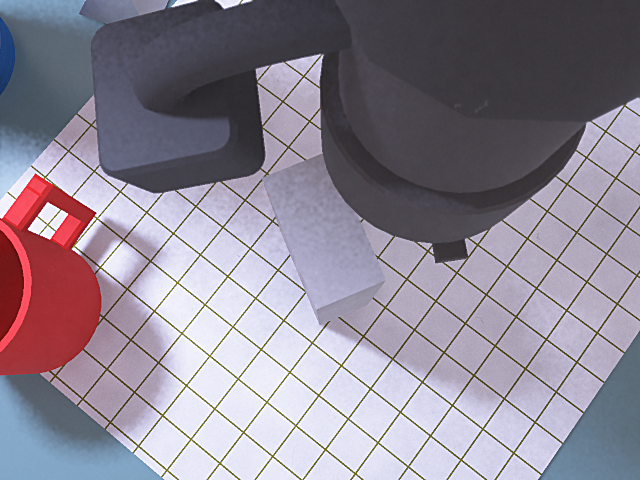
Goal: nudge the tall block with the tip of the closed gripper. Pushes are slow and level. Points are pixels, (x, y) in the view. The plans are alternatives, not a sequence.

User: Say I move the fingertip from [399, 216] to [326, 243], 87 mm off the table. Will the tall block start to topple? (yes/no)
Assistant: yes

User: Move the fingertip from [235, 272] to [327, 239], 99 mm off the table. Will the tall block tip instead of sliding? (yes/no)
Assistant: yes
